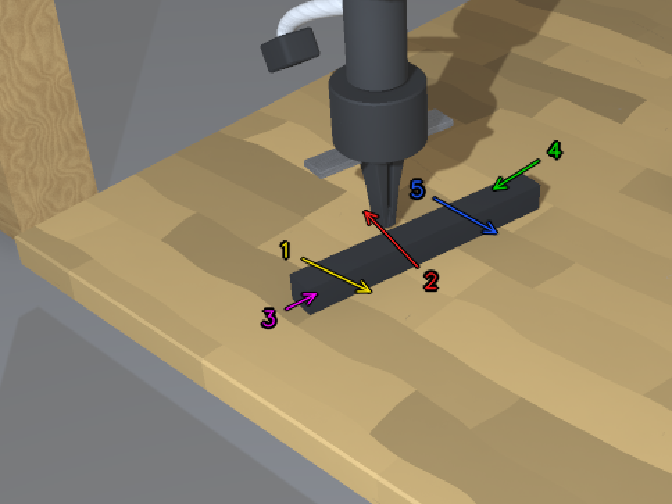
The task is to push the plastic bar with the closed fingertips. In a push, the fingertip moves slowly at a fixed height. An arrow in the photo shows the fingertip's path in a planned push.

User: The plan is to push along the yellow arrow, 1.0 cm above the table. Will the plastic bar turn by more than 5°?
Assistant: Yes.
